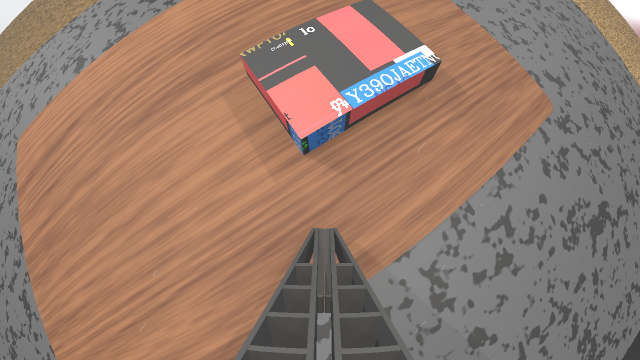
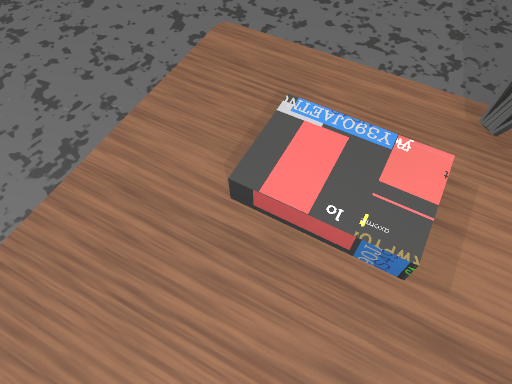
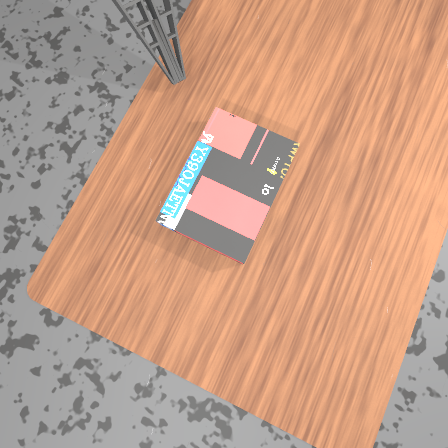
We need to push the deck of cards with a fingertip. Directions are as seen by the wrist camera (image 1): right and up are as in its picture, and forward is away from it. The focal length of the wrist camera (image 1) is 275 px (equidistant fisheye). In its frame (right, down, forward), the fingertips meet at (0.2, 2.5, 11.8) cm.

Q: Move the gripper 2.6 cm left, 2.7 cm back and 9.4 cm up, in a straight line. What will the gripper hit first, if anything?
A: Nothing
